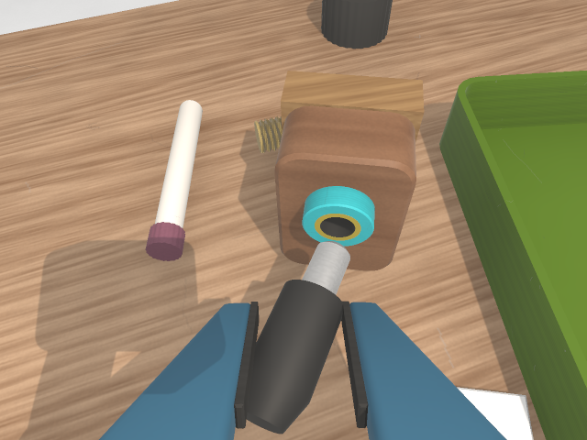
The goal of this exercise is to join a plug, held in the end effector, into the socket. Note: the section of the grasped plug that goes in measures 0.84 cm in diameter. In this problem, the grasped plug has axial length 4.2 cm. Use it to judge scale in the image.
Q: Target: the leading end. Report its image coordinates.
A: (335, 248)
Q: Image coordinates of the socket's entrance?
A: (337, 227)
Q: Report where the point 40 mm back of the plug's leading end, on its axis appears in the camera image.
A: (264, 413)
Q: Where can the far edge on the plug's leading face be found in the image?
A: (334, 255)
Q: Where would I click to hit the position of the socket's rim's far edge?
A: (336, 237)
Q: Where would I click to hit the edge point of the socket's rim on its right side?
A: (355, 229)
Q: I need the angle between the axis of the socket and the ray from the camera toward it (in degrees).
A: 54.8 degrees
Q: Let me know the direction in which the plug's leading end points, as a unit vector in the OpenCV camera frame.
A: [0.39, -0.75, 0.53]
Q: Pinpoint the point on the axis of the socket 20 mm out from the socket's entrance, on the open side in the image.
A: (330, 301)
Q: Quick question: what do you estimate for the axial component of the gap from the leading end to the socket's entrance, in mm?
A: 6.2 mm
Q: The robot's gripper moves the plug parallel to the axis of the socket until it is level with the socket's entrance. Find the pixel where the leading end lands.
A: (337, 227)
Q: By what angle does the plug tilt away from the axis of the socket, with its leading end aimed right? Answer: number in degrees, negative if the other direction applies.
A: +15.2
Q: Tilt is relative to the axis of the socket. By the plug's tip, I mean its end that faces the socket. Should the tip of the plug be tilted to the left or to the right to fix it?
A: The tip should be tilted to the left.
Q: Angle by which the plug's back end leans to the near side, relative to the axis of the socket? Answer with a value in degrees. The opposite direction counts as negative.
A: -0.3
